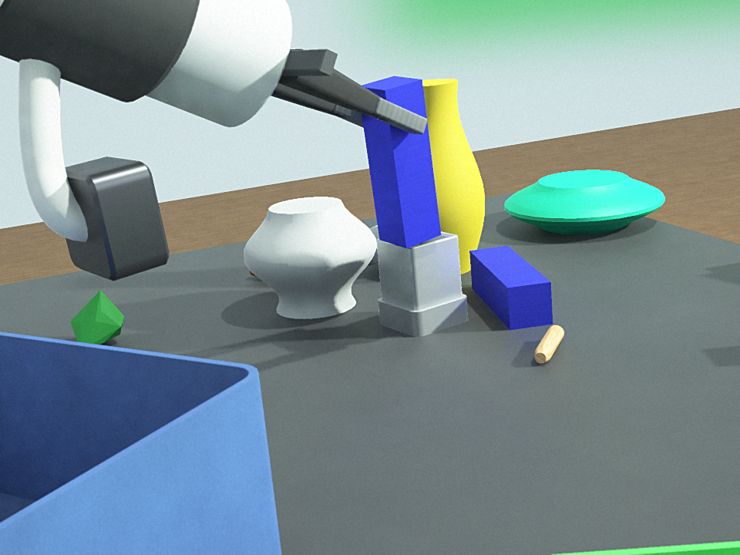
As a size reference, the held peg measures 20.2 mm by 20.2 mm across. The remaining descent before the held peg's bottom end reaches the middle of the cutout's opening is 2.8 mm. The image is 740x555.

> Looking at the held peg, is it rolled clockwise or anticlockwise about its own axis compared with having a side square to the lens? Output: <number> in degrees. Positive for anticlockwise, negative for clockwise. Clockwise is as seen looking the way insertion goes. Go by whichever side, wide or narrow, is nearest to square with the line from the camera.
35.7
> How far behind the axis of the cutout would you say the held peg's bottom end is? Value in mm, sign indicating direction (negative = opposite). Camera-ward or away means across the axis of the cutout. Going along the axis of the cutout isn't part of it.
-10.2
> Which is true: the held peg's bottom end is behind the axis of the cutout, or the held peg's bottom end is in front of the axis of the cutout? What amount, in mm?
In front, 10.2 mm
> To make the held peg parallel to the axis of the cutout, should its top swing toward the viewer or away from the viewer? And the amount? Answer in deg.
Away, 5.3 degrees
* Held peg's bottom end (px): (410, 237)
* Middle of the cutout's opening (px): (416, 237)
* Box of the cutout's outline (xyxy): [382, 228, 451, 246]
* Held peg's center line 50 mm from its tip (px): (396, 131)
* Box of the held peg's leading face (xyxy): [379, 226, 441, 248]
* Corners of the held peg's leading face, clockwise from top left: (379, 239), (413, 226), (441, 234), (406, 248)
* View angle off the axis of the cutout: 76.0 degrees
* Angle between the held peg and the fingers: 56.9 degrees
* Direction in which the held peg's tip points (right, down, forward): [0.14, 0.92, 0.36]
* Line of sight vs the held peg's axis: 70.7 degrees
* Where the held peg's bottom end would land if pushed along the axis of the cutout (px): (410, 243)
